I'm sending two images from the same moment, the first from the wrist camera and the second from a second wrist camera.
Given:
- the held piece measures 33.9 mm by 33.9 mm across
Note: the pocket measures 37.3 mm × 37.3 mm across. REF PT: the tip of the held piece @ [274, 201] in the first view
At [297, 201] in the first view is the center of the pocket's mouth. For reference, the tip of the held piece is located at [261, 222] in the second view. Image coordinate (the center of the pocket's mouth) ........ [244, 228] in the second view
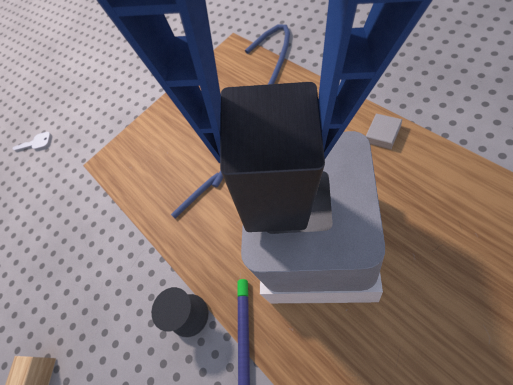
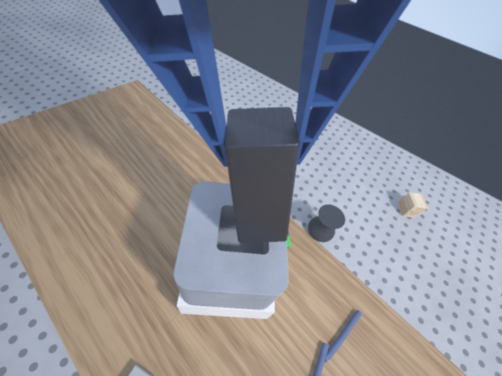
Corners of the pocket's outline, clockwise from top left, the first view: [266, 176], [328, 170], [333, 230], [264, 234]
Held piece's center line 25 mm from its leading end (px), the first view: [273, 185]
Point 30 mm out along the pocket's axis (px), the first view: [289, 175]
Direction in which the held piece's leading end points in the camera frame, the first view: [0.07, 0.34, 0.94]
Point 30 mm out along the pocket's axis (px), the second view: [249, 207]
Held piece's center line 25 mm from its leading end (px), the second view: [261, 199]
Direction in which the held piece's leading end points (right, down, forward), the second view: [0.04, 0.69, 0.72]
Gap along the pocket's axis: 7.7 mm
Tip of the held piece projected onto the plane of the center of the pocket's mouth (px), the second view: [259, 226]
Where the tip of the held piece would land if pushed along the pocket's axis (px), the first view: [277, 207]
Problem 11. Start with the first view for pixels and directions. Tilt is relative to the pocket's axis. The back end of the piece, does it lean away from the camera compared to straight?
No
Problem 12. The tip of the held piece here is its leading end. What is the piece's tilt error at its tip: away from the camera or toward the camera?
The tip is off by 10.3° away from the camera.
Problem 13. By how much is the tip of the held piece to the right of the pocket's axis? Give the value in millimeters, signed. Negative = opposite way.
-12.0
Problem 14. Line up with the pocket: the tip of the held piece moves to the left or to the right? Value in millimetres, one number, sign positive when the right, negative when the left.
+12.0
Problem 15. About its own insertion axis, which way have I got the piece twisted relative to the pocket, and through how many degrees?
Counterclockwise, through 2.3 degrees.
